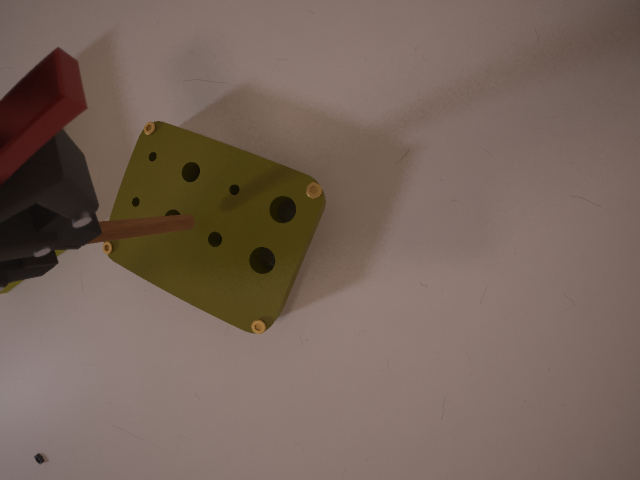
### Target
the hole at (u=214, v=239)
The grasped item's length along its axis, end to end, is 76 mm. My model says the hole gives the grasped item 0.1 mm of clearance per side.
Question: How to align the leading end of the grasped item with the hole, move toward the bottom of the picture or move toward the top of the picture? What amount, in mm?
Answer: 7.9 mm down
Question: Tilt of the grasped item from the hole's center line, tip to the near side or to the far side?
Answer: near side
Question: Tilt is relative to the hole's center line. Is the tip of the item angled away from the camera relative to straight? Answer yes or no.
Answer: no
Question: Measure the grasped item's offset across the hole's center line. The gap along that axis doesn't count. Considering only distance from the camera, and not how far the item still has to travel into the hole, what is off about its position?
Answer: It is too far from the camera
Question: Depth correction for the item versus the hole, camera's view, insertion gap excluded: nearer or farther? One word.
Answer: nearer
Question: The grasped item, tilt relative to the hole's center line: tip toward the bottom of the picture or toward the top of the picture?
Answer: up
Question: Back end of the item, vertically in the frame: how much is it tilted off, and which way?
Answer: 5°, down
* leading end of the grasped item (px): (188, 222)
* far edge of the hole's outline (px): (207, 239)
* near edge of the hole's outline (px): (222, 239)
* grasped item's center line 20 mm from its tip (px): (158, 225)
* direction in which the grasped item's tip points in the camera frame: [0.29, -0.11, 0.95]
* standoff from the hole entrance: 8.2 mm
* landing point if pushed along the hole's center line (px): (196, 222)
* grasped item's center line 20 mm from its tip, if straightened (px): (166, 220)
